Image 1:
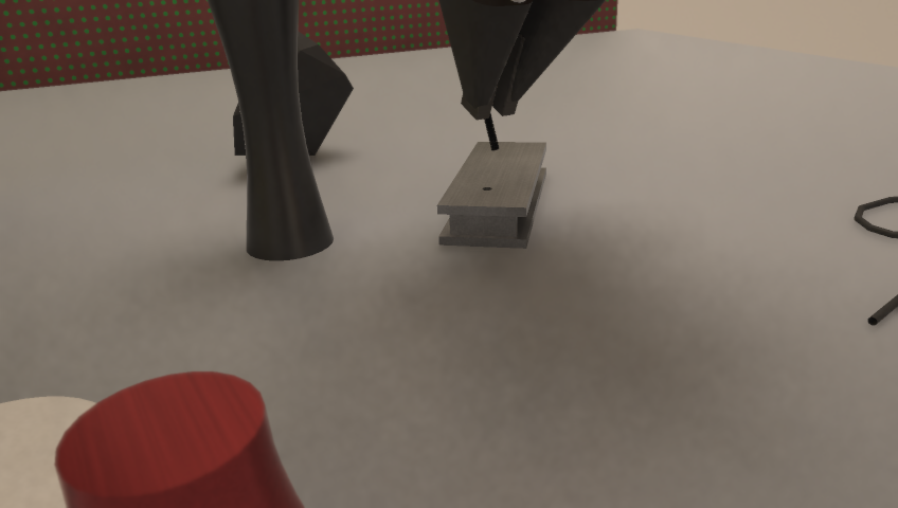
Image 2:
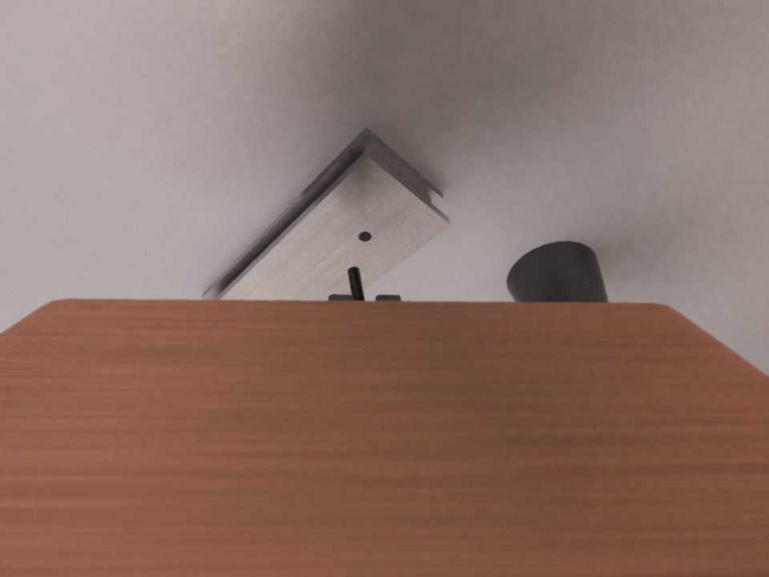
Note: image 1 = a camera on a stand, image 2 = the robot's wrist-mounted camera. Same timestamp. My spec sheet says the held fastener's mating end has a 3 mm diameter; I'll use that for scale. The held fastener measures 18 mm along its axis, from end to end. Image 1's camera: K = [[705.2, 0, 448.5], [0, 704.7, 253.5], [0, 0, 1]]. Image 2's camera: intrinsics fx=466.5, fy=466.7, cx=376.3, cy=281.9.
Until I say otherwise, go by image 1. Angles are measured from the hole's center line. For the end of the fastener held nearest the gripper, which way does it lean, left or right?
left
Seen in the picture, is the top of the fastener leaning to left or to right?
left
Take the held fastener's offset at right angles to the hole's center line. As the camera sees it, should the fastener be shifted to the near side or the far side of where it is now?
the near side
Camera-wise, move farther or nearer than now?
Nearer
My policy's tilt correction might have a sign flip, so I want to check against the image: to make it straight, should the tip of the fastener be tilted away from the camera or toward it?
The tip should be tilted away from the camera.
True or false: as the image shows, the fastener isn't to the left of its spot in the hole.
True
